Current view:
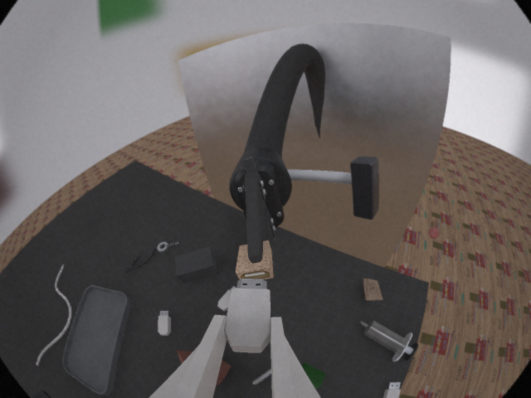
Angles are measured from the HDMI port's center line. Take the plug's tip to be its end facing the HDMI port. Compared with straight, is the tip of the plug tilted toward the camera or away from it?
The tip is tilted 5° away from the camera.
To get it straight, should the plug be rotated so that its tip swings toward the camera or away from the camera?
Toward the camera
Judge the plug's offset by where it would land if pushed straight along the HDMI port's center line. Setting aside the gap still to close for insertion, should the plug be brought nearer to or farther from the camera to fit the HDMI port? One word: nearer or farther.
farther
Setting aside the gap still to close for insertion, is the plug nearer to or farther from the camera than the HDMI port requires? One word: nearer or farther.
nearer
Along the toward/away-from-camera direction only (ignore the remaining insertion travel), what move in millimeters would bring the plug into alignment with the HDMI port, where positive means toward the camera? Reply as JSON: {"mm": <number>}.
{"mm": -5}
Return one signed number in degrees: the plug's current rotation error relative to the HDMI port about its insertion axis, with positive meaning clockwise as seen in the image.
14
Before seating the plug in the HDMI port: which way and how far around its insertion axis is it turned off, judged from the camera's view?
clockwise 14°
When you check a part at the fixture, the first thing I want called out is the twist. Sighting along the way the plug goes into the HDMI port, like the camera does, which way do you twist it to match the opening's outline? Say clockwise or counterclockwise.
counterclockwise
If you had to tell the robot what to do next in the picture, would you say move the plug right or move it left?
I'd say move it right.
